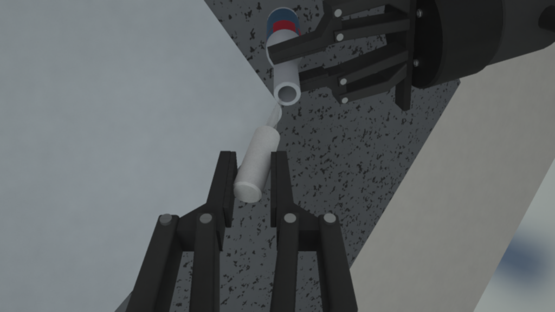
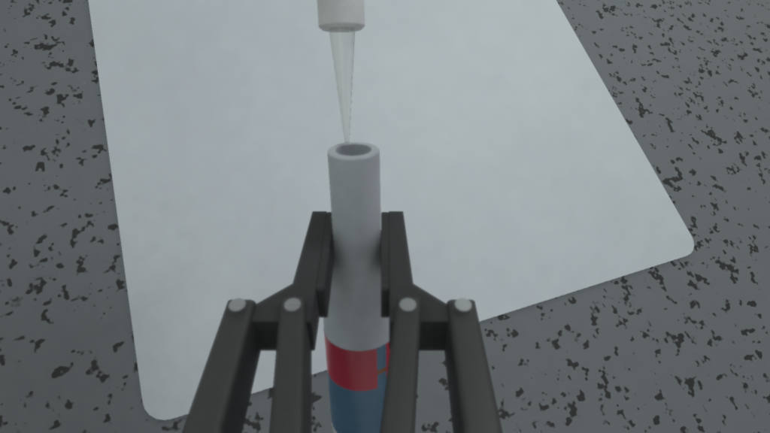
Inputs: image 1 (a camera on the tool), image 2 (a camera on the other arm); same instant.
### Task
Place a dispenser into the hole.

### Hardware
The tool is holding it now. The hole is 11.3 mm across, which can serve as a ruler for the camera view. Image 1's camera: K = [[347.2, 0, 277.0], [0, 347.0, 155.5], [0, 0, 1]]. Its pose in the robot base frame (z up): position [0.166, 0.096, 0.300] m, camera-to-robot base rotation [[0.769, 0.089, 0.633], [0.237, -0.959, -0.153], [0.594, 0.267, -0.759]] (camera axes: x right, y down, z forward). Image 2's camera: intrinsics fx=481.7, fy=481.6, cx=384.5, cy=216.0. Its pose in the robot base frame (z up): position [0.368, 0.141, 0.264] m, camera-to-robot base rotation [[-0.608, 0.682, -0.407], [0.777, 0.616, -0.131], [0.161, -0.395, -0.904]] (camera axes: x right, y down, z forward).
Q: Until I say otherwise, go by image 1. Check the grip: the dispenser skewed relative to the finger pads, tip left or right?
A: right

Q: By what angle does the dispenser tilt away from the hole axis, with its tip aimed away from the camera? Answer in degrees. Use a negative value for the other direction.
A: -3

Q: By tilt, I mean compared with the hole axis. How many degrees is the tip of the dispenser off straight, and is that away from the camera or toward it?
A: 3°, toward the camera

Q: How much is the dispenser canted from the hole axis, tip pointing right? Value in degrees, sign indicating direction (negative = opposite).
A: 13

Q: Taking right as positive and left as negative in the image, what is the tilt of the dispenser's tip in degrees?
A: 13°

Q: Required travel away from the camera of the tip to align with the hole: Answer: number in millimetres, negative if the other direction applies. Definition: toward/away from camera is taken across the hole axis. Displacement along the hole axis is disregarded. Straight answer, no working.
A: -2.9

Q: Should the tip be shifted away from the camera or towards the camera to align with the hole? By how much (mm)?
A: 2.9 mm towards
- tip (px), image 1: x=280, y=99
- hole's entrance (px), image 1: x=287, y=94
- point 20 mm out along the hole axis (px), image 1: x=288, y=112
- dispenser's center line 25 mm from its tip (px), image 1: x=271, y=124
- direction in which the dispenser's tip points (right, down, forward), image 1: [0.21, -0.67, 0.71]
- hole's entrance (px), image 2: x=353, y=149
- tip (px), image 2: x=347, y=142
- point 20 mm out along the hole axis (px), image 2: x=350, y=84
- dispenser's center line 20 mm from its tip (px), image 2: x=344, y=77
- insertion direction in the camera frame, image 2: [0.01, 0.89, 0.45]
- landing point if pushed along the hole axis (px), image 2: x=347, y=145
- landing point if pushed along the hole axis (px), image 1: x=280, y=98
